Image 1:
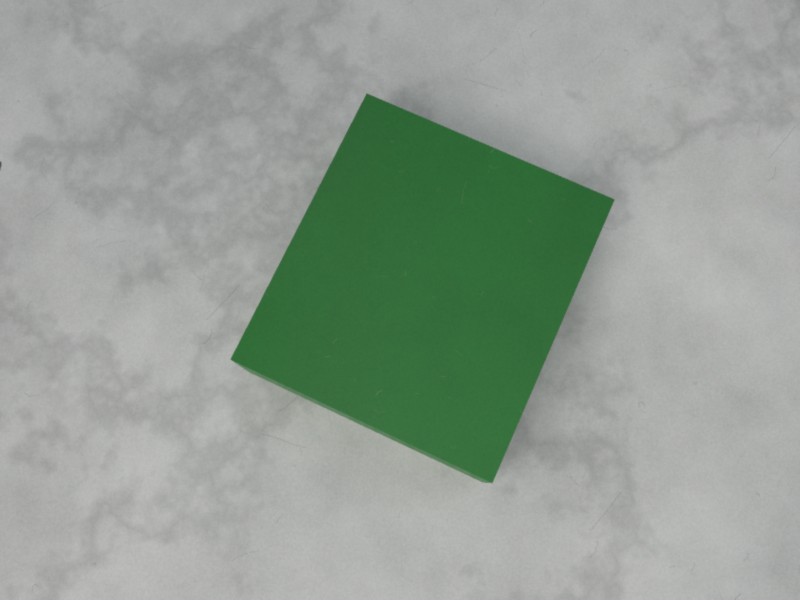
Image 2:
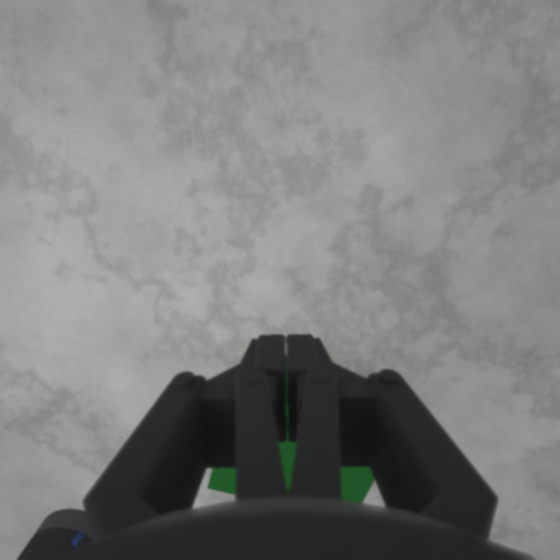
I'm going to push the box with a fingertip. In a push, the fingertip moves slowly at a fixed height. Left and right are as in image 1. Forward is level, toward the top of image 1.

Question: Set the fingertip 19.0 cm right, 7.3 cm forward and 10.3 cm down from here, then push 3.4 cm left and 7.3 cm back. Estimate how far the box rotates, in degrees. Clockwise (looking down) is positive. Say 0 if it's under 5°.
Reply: 34
